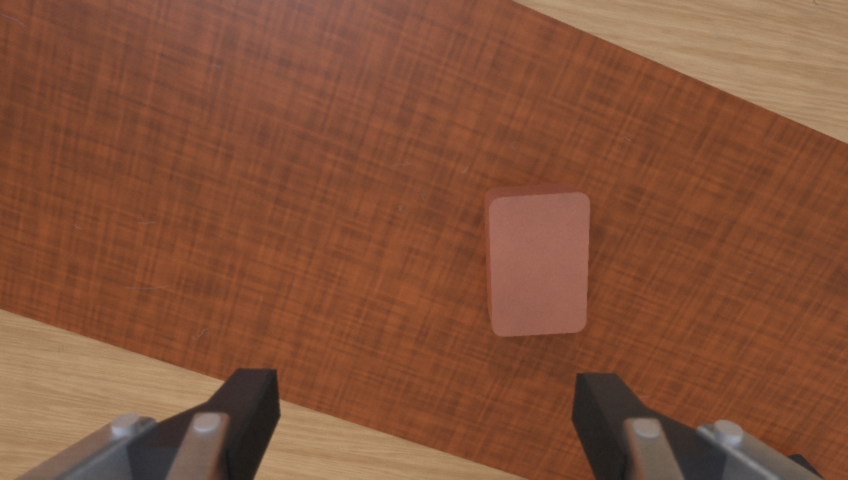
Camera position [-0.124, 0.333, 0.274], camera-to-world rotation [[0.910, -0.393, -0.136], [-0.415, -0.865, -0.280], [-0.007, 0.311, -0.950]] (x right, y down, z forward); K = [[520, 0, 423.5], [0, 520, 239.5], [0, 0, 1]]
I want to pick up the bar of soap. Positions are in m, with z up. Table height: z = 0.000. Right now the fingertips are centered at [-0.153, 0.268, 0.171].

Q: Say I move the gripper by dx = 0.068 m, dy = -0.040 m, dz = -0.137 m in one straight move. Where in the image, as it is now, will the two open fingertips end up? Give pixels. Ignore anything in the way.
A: [518, 240] and [658, 242]

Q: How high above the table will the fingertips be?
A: 0.034 m

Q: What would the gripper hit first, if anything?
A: Nothing
